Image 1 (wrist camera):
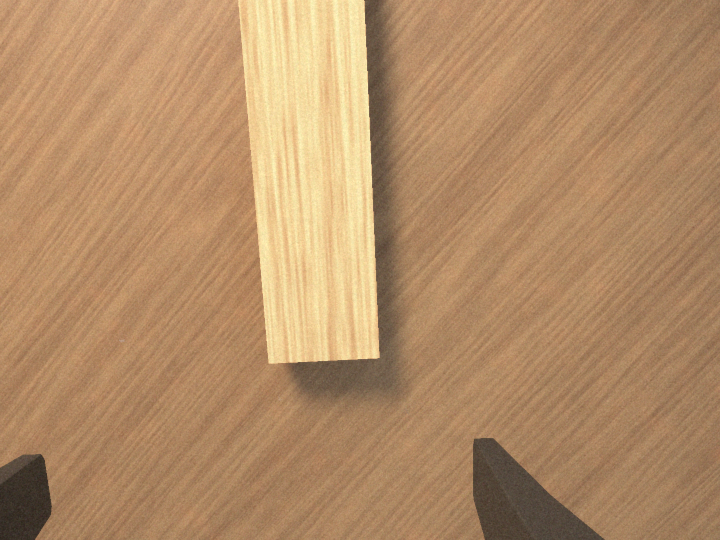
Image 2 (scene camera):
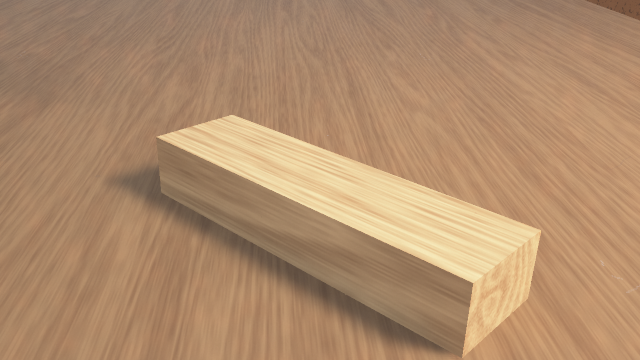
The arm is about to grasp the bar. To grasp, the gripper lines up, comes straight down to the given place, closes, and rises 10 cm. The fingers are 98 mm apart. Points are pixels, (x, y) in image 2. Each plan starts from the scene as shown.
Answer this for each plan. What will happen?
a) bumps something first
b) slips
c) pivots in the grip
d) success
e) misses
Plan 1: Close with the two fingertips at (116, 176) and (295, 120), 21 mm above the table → d
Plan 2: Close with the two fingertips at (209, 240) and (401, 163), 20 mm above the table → d
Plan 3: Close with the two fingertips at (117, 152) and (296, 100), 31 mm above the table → e
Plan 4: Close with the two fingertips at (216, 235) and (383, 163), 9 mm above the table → d
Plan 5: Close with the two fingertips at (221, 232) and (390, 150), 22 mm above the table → d
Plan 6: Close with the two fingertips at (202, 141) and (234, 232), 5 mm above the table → a
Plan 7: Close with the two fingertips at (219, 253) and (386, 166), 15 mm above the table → d
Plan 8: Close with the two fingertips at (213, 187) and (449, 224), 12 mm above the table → a
